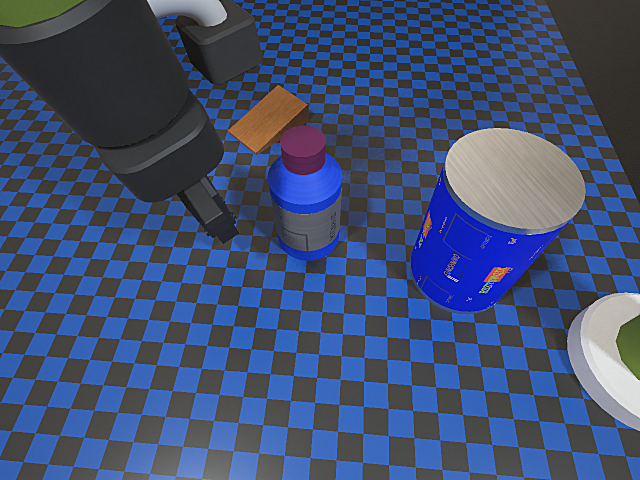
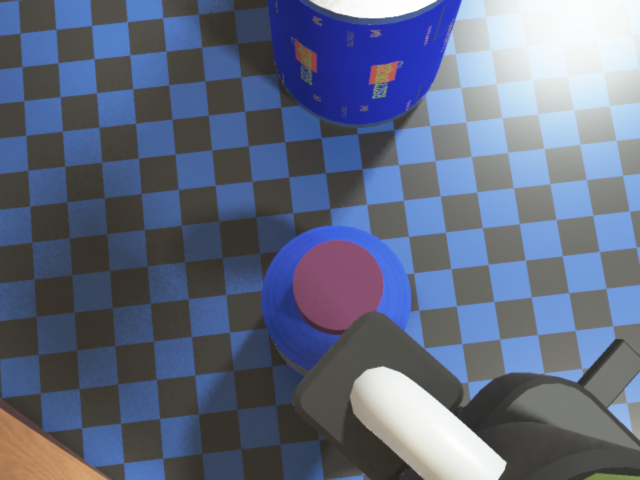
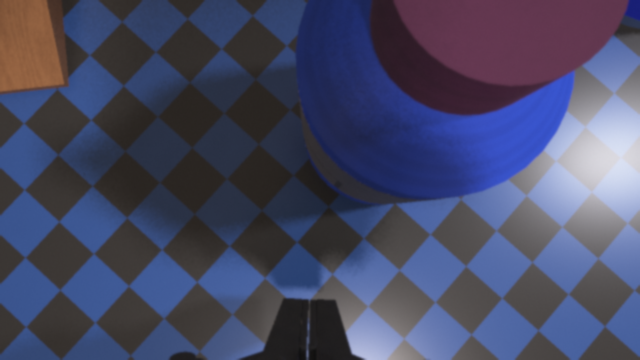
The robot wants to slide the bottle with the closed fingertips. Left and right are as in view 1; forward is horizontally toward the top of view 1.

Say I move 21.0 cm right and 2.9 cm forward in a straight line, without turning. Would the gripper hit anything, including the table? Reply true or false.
true
